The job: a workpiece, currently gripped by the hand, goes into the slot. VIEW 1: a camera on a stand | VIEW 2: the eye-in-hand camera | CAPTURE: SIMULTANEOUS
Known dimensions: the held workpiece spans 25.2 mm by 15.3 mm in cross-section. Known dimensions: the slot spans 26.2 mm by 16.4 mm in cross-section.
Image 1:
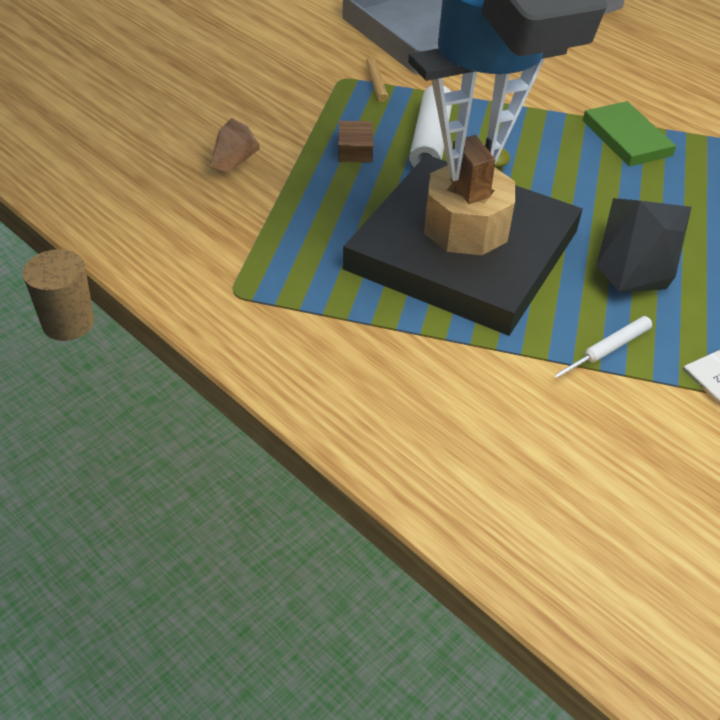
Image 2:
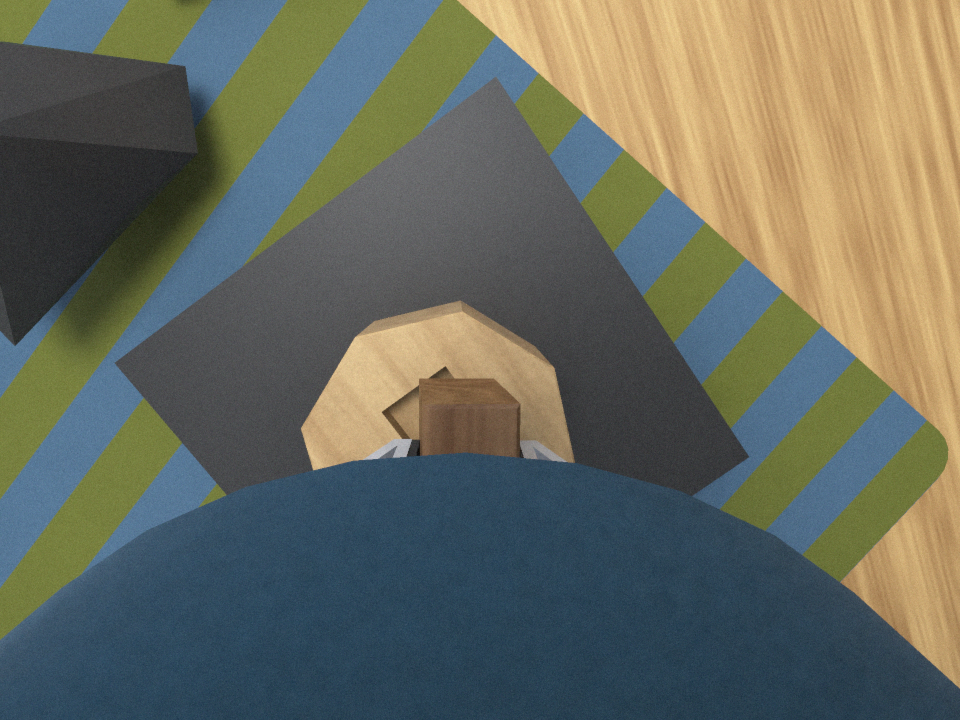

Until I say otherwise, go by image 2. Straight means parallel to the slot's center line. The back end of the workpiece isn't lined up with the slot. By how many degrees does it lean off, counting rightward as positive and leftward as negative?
+4.2°
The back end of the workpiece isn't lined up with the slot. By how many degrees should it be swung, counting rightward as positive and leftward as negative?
-4.2°
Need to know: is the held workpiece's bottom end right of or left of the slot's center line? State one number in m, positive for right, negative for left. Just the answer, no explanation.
+0.0010
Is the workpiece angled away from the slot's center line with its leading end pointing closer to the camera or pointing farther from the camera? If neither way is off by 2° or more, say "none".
Farther
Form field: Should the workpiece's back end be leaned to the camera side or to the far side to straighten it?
The back end should be leaned 3.8° to the far side.
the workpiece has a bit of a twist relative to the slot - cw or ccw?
cw
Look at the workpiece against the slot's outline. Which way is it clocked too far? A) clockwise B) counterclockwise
A
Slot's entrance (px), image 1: (470, 190)
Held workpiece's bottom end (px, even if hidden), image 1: (469, 189)
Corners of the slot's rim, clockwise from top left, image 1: (457, 177), (495, 190), (484, 203), (446, 190)
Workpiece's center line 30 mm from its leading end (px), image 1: (474, 151)
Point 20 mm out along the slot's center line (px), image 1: (474, 163)
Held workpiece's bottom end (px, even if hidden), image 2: (455, 438)
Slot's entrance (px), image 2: (450, 438)
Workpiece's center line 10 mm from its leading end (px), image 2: (459, 450)
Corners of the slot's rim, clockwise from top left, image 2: (381, 412), (445, 365), (518, 464), (456, 508)
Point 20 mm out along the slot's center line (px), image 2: (450, 471)
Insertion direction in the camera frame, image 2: [-0.04, -0.17, 0.99]
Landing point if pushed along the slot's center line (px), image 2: (455, 436)
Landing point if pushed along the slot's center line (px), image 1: (469, 191)
